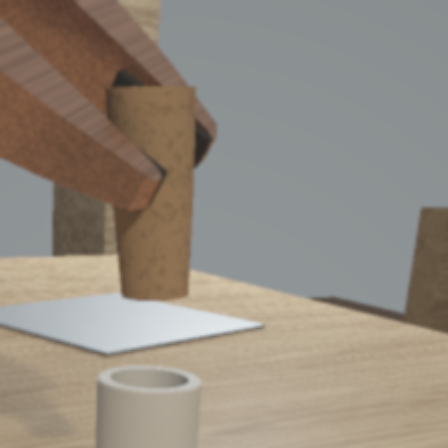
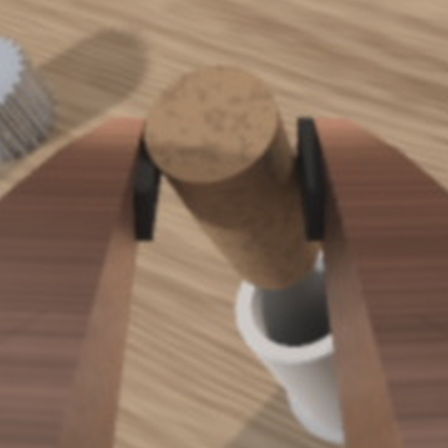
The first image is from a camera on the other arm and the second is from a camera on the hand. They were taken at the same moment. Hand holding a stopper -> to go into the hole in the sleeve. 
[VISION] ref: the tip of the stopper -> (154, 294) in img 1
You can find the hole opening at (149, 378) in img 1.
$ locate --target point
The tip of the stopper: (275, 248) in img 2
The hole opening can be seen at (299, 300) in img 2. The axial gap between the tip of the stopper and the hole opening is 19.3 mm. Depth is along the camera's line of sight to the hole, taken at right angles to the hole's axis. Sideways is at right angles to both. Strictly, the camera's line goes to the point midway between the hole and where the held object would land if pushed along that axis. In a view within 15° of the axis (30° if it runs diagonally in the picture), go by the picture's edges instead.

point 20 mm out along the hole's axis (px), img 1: (153, 290)
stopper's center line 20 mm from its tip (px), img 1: (152, 200)
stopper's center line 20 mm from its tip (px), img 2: (247, 194)
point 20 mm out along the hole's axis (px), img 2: (268, 252)
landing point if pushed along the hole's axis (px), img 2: (305, 295)
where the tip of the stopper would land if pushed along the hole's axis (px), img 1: (150, 379)
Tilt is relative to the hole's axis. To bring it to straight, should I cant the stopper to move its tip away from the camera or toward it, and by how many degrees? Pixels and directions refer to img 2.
Tip toward the camera, 4°
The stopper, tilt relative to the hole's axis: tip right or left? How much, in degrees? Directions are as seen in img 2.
2 degrees left
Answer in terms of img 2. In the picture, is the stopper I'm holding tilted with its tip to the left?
Yes
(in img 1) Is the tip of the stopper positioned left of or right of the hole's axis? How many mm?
0.3 mm right
